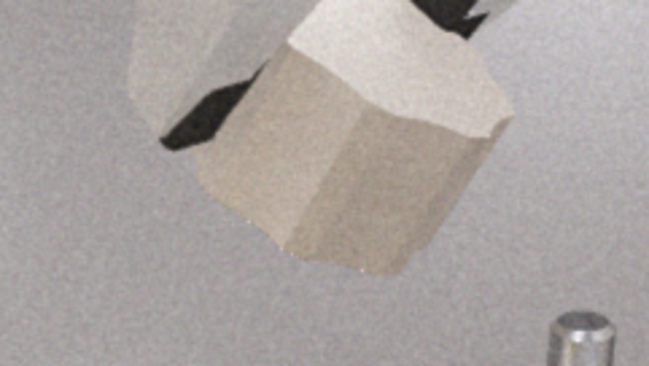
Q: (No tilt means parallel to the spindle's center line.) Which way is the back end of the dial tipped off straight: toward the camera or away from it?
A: The back end is tipped toward the camera.
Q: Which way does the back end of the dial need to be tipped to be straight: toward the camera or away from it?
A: The back end needs to be tipped away from the camera.
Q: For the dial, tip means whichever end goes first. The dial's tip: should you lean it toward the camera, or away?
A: toward
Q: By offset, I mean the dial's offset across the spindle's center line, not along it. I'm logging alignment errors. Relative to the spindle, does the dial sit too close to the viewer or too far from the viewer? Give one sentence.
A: It sits too far from the viewer.
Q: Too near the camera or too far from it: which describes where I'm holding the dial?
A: Too far from it.
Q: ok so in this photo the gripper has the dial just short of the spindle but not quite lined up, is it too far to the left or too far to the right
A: too far to the left
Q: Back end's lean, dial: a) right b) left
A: a
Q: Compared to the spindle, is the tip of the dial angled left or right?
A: Left.
